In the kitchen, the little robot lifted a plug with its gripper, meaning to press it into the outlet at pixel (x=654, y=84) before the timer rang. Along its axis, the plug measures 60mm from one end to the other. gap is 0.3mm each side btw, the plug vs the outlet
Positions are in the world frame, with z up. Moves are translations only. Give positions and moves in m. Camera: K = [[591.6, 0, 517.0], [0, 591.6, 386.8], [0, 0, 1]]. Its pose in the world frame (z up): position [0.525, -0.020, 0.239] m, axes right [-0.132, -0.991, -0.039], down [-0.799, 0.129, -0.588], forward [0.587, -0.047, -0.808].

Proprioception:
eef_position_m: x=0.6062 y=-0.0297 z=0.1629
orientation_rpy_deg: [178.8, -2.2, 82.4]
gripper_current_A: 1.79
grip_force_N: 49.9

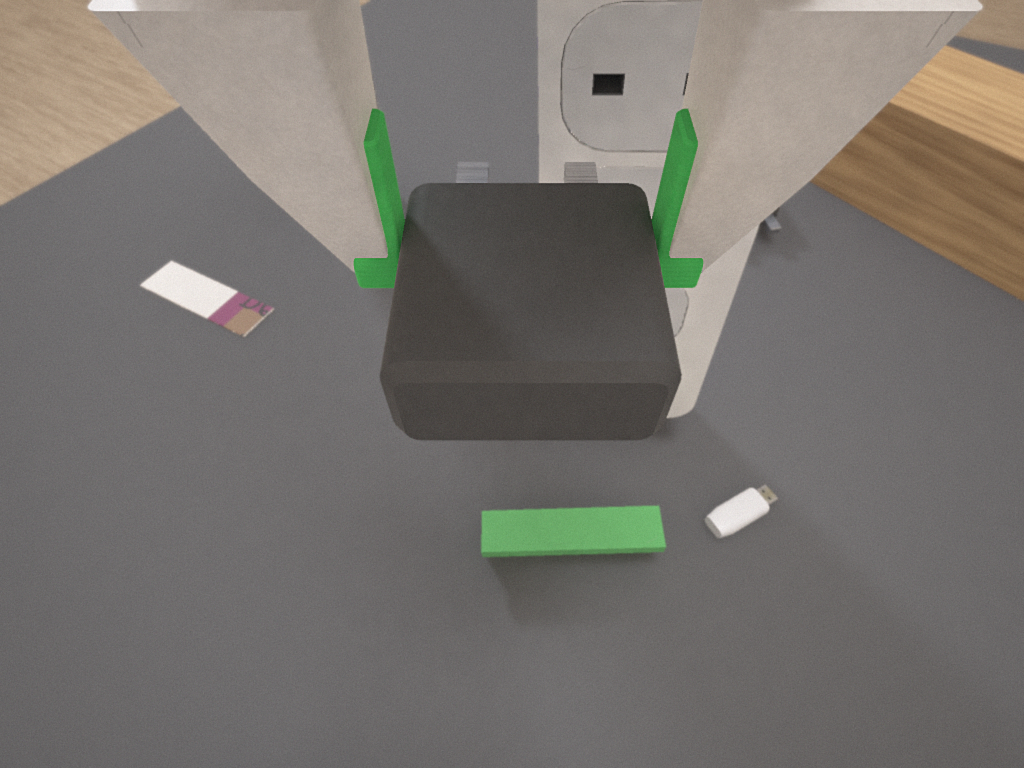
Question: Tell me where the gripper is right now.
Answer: x=0.6062 y=-0.0297 z=0.1629

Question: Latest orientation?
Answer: [178.8, -2.2, 82.4]

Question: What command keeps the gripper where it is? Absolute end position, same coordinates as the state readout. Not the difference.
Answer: x=0.6062 y=-0.0297 z=0.1629

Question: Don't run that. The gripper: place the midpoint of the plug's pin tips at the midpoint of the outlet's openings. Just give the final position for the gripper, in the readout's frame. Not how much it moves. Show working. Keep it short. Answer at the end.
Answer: Now at x=0.6062 y=-0.0297 z=0.1629
Move by x=0.0290 y=-0.0352 z=-0.0005
x: 0.6062 + 0.0290 = 0.6352
y: -0.0297 - 0.0352 = -0.0649
z: 0.1629 - 0.0005 = 0.1624
So: x=0.6352 y=-0.0649 z=0.1624
